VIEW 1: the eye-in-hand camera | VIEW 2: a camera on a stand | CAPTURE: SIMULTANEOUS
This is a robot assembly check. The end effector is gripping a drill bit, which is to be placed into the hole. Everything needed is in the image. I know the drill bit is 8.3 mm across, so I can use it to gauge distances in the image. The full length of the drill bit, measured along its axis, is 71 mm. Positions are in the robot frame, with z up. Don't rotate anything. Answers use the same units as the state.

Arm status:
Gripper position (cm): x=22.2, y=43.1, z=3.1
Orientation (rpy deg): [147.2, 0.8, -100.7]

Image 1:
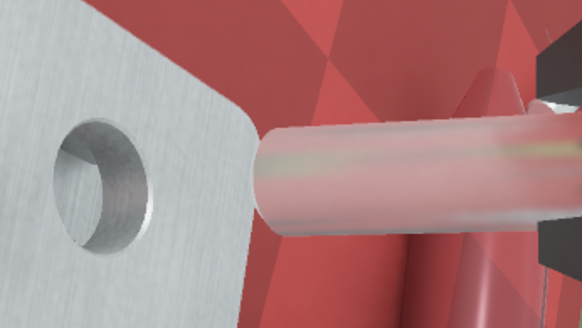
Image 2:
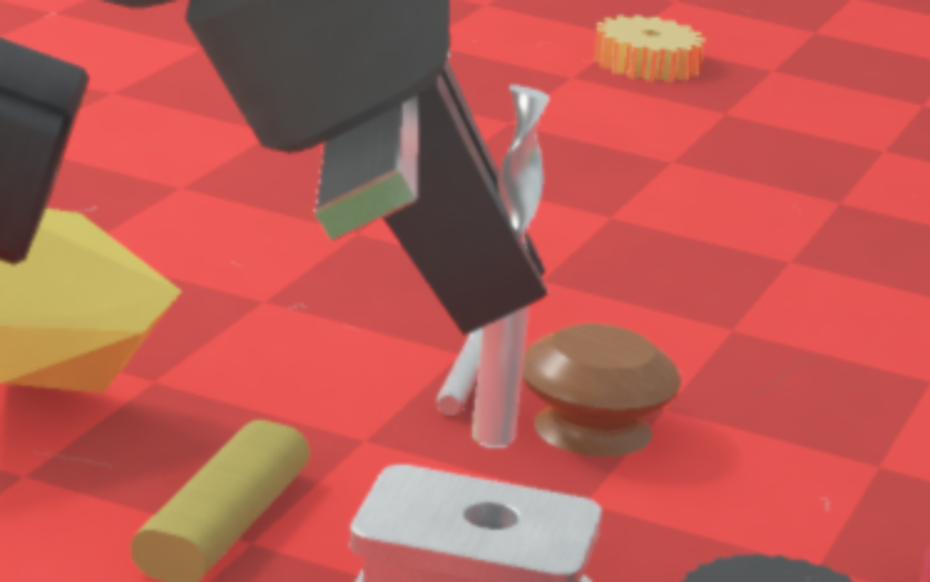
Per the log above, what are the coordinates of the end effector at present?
x=22.2, y=43.1, z=3.1
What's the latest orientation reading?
[147.2, 0.8, -100.7]
